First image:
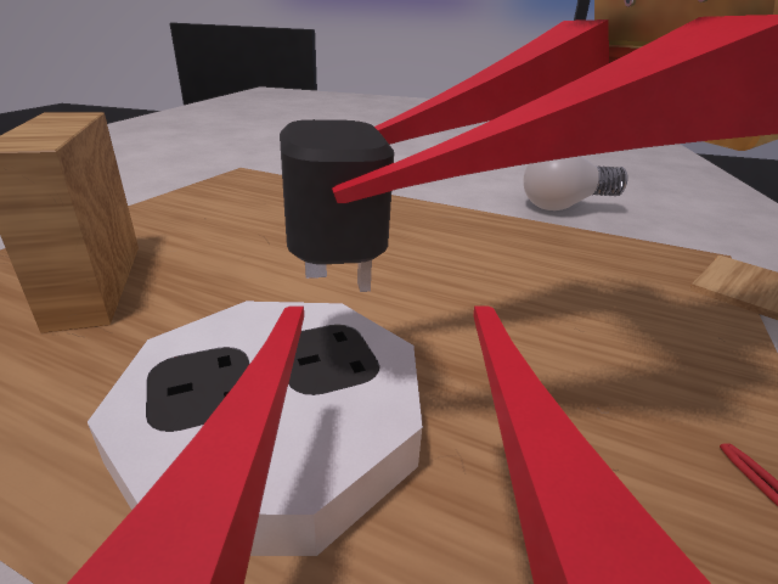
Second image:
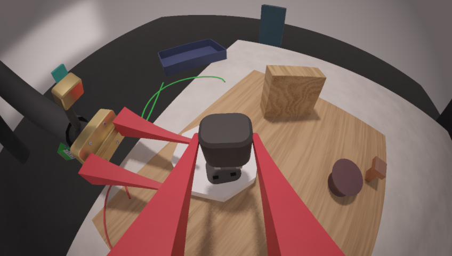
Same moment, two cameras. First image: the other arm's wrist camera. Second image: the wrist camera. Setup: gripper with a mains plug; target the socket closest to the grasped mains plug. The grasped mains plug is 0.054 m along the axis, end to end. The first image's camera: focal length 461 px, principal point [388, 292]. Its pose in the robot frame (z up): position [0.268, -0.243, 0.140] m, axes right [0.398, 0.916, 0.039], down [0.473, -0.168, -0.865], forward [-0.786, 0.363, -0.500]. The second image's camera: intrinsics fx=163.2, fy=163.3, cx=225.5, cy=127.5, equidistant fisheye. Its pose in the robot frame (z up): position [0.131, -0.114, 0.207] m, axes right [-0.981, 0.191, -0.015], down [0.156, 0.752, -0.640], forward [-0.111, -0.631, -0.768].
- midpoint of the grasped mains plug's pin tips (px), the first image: [335, 274]
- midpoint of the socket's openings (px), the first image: [326, 356]
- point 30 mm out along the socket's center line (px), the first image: [324, 293]
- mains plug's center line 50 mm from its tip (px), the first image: [334, 145]
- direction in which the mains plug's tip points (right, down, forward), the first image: [-0.06, 0.84, 0.54]
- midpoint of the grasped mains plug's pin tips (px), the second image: [228, 159]
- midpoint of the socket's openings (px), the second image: [223, 169]
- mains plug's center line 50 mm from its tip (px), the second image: [225, 130]
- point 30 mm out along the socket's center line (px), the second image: [222, 157]
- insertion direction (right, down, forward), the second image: [0.01, 0.64, 0.77]
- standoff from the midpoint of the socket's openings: 0.0343 m
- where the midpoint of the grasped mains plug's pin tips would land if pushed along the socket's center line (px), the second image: [228, 172]
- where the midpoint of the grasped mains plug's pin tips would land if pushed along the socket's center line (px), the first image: [336, 345]
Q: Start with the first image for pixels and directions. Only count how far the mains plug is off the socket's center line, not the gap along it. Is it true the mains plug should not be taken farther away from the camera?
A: Yes
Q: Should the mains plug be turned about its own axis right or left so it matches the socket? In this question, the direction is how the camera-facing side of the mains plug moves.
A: right
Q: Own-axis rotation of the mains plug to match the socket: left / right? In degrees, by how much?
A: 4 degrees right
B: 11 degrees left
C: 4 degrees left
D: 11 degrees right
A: D
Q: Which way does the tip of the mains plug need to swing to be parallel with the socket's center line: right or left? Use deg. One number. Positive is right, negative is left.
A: 1
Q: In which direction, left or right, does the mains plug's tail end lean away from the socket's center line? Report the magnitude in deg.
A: right, 1 degree
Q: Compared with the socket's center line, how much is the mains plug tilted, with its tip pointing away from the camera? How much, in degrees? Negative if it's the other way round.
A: 3
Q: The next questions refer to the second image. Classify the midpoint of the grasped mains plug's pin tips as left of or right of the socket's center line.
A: right
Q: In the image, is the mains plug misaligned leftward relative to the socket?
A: No
